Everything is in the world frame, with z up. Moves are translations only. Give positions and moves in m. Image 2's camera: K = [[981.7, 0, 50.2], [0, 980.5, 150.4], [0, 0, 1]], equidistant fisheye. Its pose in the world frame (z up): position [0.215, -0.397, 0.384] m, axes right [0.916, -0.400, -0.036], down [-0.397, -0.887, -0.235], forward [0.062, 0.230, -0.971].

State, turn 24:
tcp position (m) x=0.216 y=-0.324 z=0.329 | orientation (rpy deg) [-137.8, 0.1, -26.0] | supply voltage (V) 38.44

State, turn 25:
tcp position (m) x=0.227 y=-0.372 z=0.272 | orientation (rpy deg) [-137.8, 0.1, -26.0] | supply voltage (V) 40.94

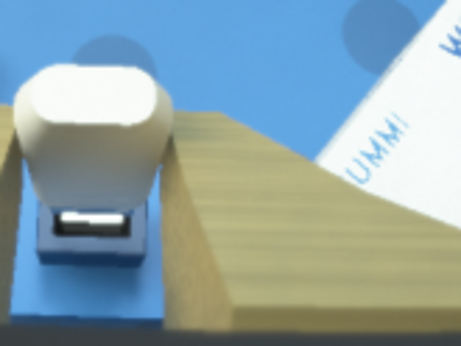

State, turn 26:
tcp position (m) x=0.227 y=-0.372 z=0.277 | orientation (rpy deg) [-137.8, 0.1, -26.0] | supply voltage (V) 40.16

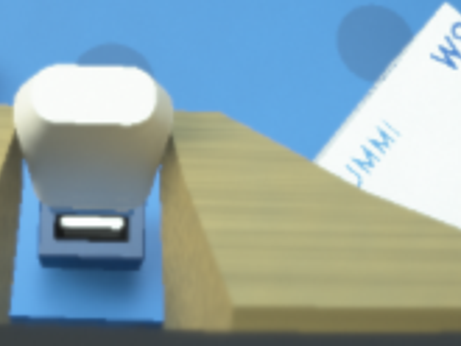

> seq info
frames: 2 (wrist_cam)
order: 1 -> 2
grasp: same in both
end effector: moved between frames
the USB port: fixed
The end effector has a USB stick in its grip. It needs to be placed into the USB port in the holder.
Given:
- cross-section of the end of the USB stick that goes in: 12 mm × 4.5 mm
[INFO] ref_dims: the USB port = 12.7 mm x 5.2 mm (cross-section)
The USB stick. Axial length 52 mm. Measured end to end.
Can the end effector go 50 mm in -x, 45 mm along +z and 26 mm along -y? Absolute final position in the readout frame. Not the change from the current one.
x=0.177 y=-0.398 z=0.322
